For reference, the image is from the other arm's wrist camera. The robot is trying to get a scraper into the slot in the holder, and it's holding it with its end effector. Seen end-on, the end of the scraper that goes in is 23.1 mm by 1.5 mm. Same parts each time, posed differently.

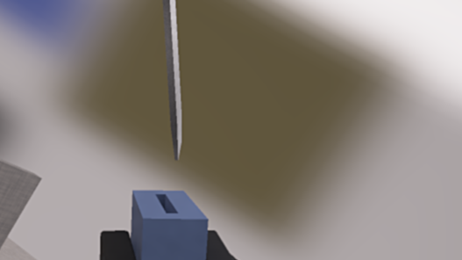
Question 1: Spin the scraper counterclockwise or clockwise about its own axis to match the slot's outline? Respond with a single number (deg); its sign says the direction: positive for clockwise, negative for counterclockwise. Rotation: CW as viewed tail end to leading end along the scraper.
-10
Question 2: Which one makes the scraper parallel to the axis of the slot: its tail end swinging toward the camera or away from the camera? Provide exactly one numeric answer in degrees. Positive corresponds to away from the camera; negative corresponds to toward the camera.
+6
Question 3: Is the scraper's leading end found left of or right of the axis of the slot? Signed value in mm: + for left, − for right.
-2.4
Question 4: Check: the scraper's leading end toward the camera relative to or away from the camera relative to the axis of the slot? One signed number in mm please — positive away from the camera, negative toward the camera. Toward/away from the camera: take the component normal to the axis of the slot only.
+0.7

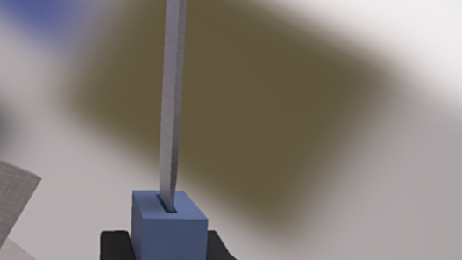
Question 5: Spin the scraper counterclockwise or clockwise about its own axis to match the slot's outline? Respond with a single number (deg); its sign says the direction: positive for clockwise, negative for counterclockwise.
0
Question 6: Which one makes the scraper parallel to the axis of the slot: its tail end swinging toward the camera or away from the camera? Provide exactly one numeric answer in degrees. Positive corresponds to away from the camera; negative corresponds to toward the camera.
0
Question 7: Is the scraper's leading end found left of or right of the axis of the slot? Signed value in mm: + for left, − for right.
0.0
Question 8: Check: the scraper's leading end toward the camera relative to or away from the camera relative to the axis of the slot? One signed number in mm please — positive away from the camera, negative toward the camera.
0.0

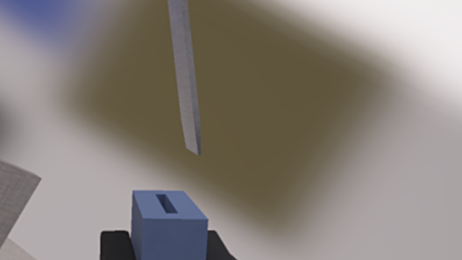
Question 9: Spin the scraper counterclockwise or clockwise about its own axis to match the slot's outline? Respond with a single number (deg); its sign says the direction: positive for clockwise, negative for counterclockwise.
-1
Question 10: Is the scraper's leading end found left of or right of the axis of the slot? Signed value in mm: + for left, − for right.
-6.2
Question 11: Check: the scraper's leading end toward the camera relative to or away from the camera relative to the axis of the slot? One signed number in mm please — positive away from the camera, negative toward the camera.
+14.1

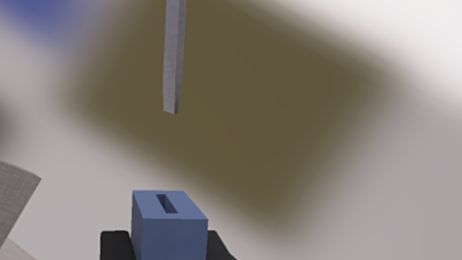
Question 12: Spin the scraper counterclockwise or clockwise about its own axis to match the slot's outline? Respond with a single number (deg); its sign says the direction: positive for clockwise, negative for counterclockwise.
0
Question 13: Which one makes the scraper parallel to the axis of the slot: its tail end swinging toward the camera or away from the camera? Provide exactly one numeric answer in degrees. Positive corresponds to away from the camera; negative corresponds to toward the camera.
0
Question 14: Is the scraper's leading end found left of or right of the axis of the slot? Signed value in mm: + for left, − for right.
0.0
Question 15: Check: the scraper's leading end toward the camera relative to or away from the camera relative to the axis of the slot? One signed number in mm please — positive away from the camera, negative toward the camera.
-0.2

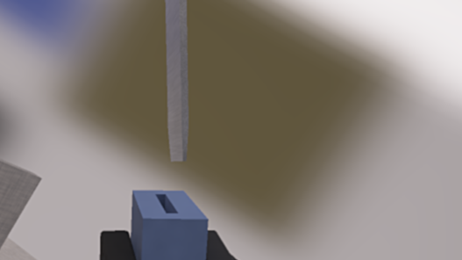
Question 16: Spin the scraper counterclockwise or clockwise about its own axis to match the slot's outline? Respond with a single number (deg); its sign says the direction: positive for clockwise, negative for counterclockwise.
0
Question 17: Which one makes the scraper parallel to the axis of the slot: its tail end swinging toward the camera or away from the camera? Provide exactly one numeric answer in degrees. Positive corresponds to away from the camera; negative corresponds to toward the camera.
-7
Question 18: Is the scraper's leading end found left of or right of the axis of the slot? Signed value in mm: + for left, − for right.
-2.4
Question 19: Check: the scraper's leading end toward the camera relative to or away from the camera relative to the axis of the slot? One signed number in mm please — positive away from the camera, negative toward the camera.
-2.6

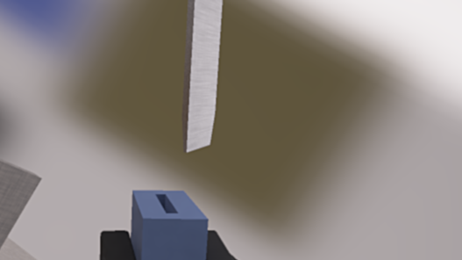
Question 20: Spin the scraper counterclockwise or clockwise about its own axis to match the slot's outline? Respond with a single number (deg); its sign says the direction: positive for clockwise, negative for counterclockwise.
-26
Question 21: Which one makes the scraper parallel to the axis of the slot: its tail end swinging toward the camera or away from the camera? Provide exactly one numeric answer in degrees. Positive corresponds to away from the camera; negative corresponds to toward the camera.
0
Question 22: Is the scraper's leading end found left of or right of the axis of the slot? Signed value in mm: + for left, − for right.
-6.9

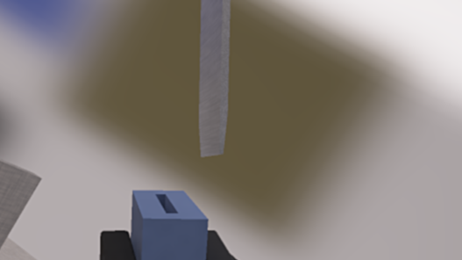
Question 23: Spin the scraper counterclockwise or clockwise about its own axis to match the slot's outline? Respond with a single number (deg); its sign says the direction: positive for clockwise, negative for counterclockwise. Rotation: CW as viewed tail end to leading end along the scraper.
0
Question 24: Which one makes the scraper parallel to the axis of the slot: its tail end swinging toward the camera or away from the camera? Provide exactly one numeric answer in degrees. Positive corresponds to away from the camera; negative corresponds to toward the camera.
-8
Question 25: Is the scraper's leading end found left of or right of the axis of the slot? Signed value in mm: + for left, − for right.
-9.8
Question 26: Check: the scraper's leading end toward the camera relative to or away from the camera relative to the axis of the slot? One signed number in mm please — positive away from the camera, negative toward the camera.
-12.2

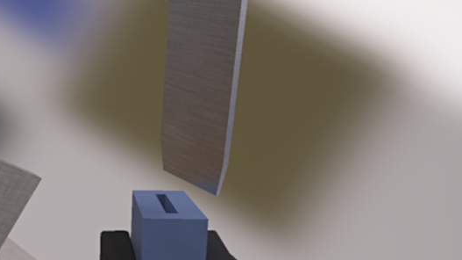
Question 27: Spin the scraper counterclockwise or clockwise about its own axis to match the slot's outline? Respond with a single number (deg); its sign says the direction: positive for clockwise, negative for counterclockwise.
+30
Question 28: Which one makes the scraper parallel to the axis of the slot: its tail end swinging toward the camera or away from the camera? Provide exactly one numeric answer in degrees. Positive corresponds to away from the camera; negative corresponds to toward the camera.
+12
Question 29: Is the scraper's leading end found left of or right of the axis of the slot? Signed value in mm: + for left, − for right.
-5.4
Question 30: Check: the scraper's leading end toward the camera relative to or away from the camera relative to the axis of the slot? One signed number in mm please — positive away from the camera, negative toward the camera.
-1.0
